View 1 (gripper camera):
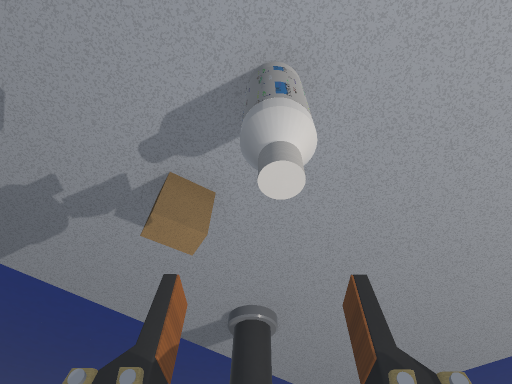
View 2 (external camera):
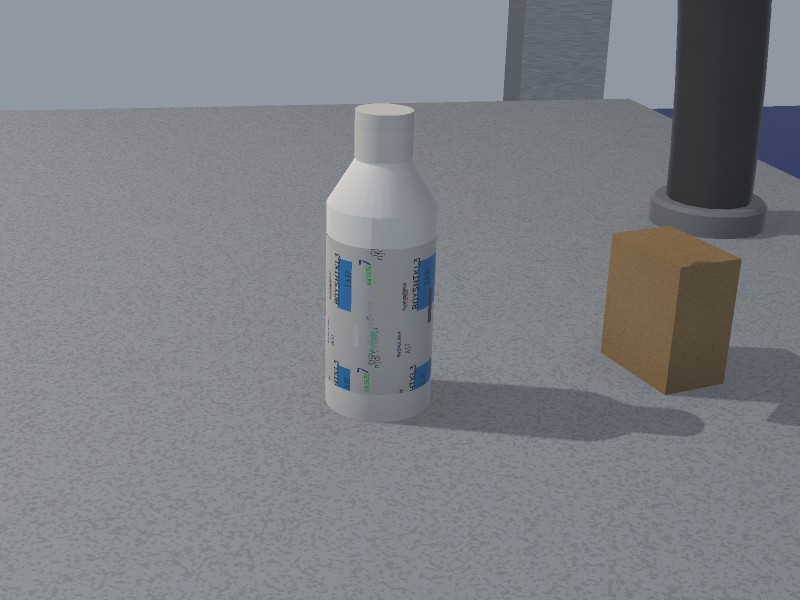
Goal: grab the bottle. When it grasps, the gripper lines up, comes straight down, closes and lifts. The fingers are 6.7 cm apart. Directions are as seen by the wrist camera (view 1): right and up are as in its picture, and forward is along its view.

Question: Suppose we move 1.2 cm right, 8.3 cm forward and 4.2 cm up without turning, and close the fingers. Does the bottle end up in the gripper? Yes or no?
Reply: No
